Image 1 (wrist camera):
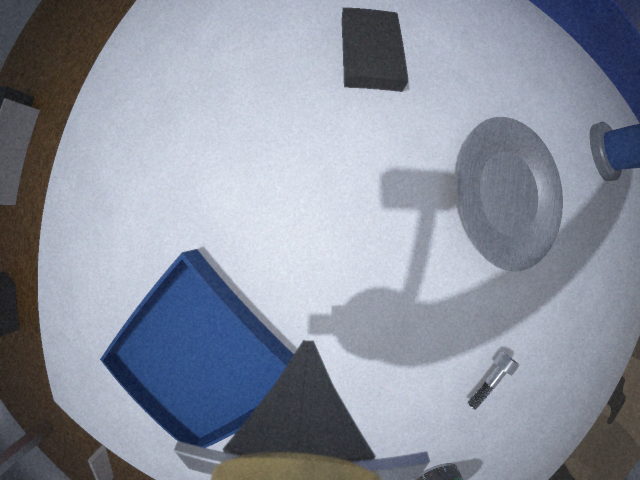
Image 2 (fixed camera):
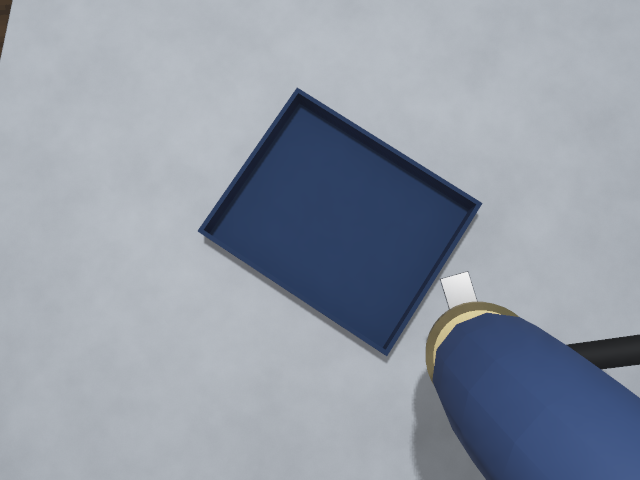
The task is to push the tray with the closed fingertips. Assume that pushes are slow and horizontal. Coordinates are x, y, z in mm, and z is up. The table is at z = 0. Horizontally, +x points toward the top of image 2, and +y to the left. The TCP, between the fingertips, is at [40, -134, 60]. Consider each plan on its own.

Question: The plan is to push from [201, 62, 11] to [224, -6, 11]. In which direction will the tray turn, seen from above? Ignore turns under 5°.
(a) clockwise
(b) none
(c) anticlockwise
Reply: a

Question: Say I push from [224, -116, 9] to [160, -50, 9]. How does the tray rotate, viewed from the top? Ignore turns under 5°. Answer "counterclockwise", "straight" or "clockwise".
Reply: straight

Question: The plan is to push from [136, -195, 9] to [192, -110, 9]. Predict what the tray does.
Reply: It slides, and turns counterclockwise by about 20° (seen from above).

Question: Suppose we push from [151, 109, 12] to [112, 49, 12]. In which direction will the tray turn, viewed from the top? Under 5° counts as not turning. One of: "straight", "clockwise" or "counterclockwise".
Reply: counterclockwise

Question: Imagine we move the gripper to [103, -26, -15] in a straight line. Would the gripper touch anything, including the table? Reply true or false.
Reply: true

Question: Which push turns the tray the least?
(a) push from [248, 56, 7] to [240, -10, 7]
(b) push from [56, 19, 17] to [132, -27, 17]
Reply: (b)

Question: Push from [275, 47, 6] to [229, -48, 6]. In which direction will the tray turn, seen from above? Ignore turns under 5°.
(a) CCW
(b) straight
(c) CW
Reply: c

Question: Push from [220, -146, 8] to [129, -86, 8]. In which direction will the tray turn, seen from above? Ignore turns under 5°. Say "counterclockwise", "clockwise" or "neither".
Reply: clockwise

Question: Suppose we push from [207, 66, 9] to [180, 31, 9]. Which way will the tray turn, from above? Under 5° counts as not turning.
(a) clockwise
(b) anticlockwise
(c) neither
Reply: c

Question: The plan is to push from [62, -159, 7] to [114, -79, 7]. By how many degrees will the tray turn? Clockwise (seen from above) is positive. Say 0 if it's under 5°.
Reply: 0

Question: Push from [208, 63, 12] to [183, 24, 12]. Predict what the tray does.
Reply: It slides along with almost no turn.

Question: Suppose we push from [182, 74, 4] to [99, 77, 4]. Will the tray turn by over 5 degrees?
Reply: Yes.
